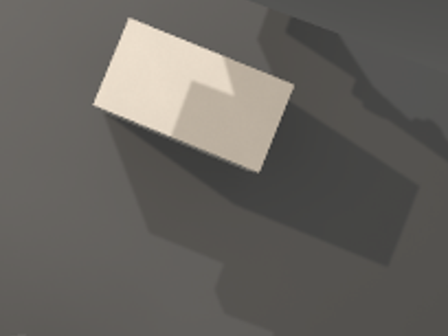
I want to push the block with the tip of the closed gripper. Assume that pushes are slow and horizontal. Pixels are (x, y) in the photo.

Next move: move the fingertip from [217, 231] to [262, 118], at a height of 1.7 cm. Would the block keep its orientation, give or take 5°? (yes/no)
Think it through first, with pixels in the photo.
In the photo, it goes mostly up.
The center of mass is at [192, 99].
The push's line passes right of the center of mass.
Pushing up, right of the center of mass, turns it counterclockwise.
Answer: no
